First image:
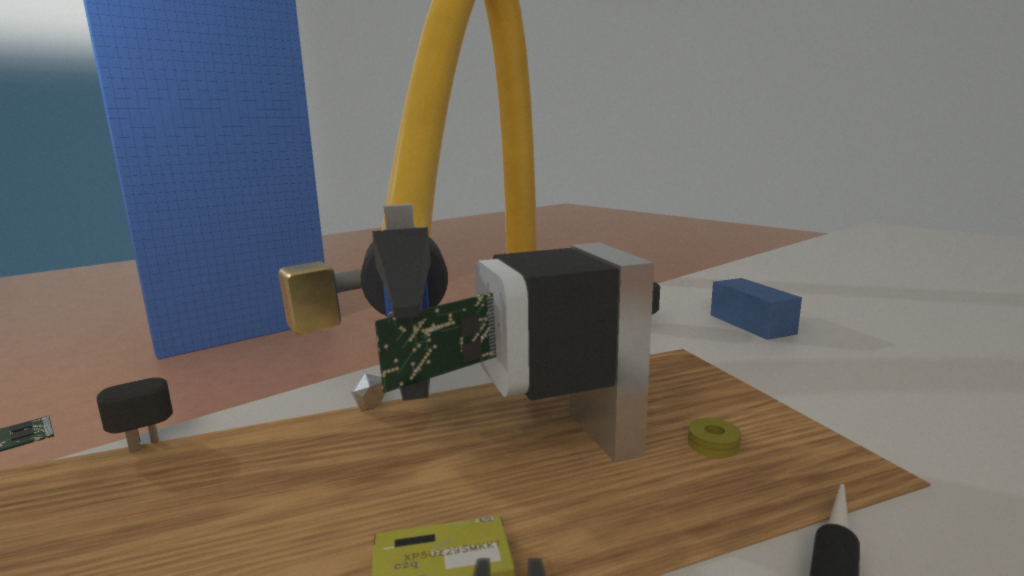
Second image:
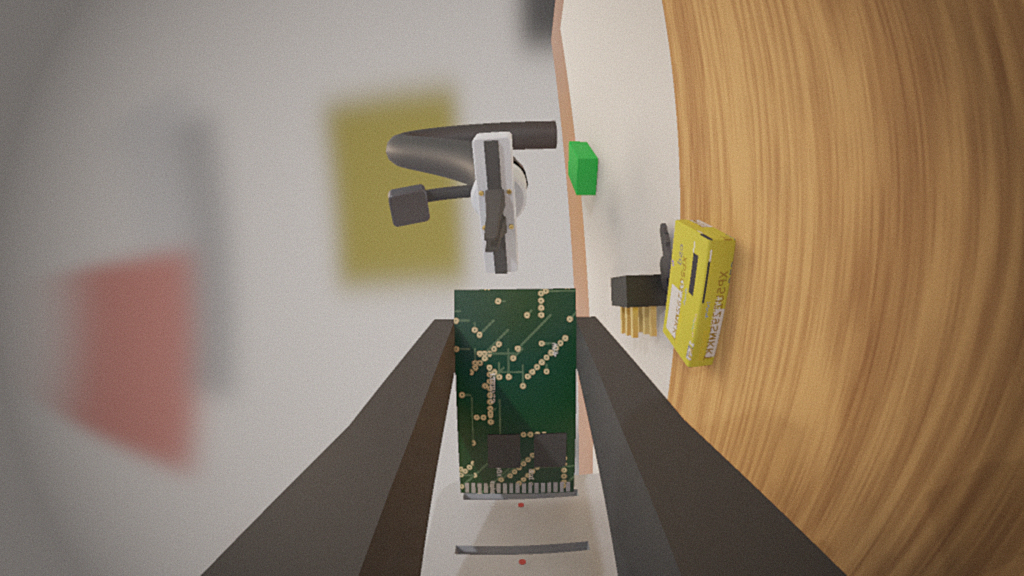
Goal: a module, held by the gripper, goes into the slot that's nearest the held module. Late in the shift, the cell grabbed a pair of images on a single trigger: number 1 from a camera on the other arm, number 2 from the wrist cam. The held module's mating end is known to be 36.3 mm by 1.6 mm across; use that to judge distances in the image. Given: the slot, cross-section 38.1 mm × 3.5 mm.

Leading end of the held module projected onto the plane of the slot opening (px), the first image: [500, 324]
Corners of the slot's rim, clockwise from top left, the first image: [499, 292], [501, 293], [503, 361], [501, 359]
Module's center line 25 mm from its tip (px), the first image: [453, 336]
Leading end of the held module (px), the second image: [517, 493]
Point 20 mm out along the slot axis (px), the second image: [518, 450]
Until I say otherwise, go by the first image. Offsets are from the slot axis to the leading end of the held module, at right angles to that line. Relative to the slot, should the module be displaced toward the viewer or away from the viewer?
Toward the viewer
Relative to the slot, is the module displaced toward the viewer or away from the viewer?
Away from the viewer
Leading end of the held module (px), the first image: [494, 325]
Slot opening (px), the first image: [501, 327]
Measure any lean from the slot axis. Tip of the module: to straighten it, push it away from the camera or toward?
Toward
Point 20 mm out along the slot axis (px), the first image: [465, 332]
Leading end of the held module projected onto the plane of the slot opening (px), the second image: [517, 500]
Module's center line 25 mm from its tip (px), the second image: [516, 421]
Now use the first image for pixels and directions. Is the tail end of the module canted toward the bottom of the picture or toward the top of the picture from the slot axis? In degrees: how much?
7.1 degrees down
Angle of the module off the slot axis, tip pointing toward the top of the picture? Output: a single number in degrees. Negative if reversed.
7.1
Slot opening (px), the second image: [520, 495]
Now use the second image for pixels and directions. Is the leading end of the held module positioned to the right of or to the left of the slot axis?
Left
